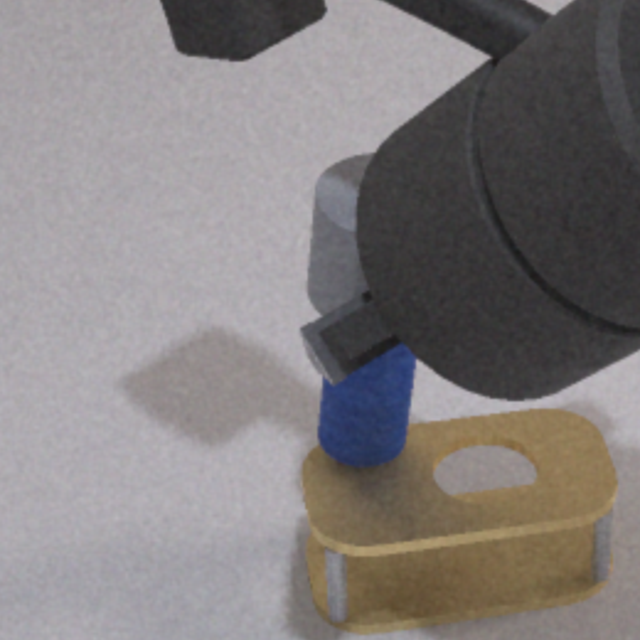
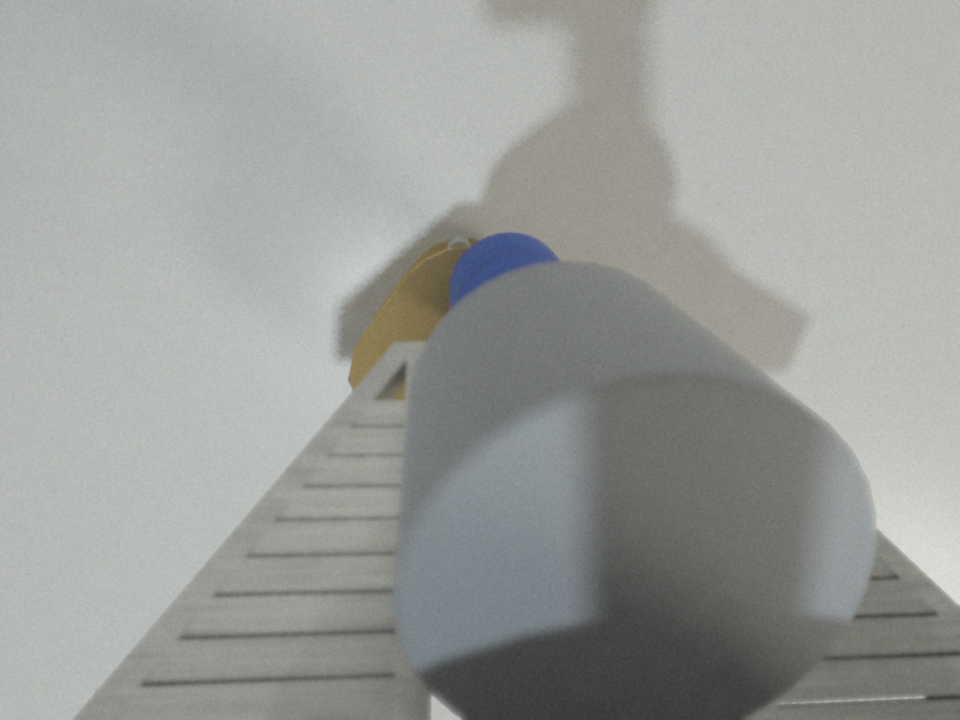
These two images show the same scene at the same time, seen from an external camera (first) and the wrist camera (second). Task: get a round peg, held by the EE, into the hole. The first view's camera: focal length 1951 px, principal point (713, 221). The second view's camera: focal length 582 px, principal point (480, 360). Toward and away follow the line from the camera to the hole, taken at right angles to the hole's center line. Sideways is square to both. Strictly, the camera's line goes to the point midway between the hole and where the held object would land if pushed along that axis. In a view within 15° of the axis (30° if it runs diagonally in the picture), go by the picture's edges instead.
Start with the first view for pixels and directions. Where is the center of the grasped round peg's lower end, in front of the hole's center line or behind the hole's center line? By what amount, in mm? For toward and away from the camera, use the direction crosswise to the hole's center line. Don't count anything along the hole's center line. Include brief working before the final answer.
The first view: leading end at (362, 436), hole at (485, 468)
The second view: leading end at (507, 291), hole at (561, 436)
Let g be the gap along the axis, d the offset away from the first view's camera, and s the offset to the right in the first view
s ≈ -31.5 mm
In the first view it looks 8.6 mm out along the axis: 0.76 g + 0.65 d + 0.03 s = 8.6
In the second view it looks 2.2 mm across the axis (right is positive): 0.95 d + 0.3 s = 2.2
Solving: g = 2.1 mm, d = 12.3 mm
=> 12.3 mm behind
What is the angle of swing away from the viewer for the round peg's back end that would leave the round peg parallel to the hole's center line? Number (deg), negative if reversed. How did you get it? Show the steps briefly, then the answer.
If it were straight, the round peg would be seen about 50° from end-on
It's seen about 47° from end-on
Its back end leans 50 - 47 = 3° toward the viewer, so its leading end points away from the viewer
=> 3
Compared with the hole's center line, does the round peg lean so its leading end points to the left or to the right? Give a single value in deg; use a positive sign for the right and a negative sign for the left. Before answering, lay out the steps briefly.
Leading end at (362, 436)
20 mm back along its center line: (368, 378)
If it were straight, that would be at (360, 375)
The difference has a component of 8.7 px to the right
At about 4.0 px/mm, that's 8.7 / 4.0 = 2.2 mm
Its back end leans asin(2.2 / 20) = 6° that way, so its leading end points to the left
=> -6
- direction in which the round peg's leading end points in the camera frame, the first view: [-0.19, 0.79, 0.58]
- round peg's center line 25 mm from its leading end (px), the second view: (527, 336)
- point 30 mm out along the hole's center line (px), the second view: (594, 509)
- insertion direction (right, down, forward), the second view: [-0.05, -0.27, 0.96]
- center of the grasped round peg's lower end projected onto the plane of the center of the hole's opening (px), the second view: (506, 289)
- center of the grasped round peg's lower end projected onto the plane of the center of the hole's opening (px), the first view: (362, 441)
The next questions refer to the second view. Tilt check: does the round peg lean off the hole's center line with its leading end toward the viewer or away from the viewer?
toward
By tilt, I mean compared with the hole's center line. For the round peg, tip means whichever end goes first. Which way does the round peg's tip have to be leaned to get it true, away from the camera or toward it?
Away
